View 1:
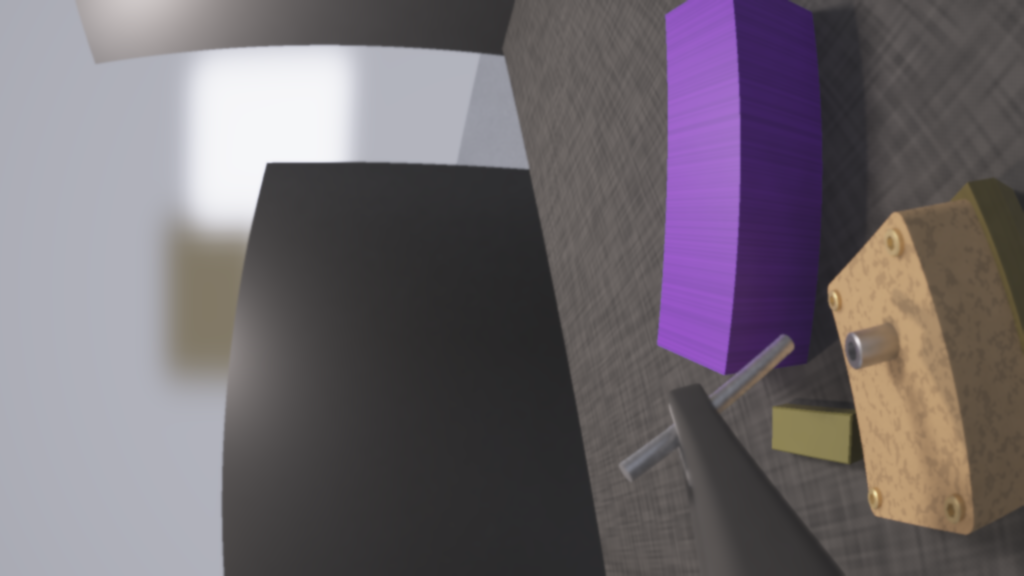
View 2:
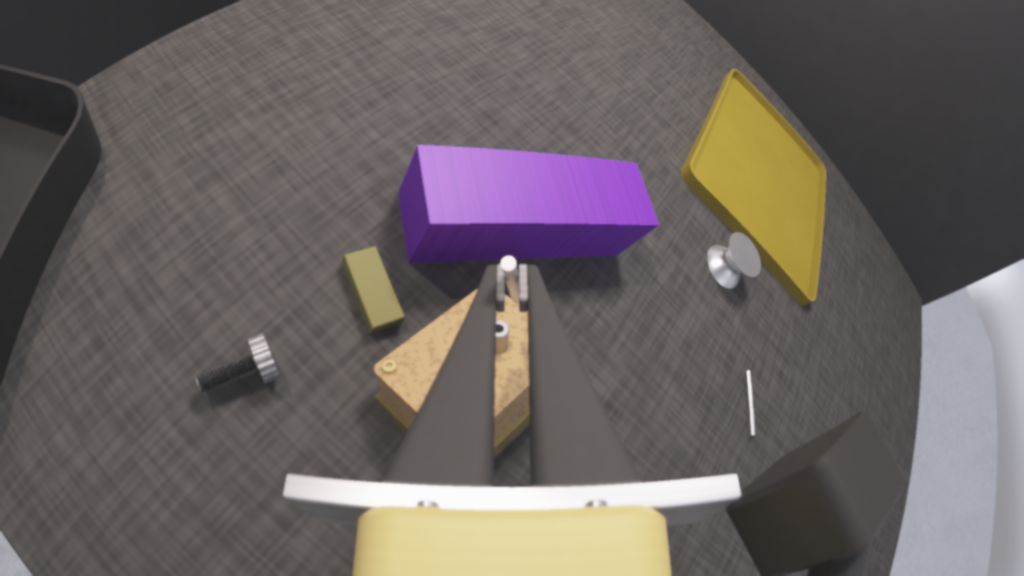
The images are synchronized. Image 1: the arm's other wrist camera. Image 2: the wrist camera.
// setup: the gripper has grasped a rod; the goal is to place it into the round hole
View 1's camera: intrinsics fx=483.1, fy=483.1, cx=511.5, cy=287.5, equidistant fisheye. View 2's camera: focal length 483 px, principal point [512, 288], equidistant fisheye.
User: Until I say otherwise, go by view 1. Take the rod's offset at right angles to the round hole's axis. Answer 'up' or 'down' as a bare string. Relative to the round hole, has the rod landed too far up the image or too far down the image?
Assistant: up

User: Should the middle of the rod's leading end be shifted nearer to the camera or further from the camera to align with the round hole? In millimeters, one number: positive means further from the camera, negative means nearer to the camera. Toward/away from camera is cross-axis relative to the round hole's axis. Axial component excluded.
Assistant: 4

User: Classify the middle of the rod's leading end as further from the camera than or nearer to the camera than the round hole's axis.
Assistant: nearer

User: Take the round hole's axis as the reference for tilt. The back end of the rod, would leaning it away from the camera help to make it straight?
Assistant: Yes

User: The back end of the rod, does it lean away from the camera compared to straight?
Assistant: No

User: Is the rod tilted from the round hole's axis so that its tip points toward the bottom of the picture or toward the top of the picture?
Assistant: up

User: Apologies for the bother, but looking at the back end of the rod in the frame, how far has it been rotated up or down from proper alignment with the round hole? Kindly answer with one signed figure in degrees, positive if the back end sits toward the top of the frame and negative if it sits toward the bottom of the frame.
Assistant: -24°
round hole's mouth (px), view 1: [852, 351]
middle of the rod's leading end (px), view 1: [786, 342]
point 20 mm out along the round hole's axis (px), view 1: [773, 370]
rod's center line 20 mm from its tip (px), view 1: [723, 398]
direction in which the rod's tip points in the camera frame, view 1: [0.85, -0.48, 0.22]
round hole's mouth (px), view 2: [498, 328]
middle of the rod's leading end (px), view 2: [517, 298]
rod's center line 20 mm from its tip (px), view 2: [513, 284]
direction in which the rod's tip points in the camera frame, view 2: [0.06, 0.24, 0.97]
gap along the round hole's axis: 17 mm
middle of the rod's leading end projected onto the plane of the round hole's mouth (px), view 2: [514, 327]
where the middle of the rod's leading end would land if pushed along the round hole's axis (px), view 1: [854, 326]

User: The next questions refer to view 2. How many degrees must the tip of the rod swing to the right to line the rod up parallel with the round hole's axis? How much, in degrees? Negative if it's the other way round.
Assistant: -5
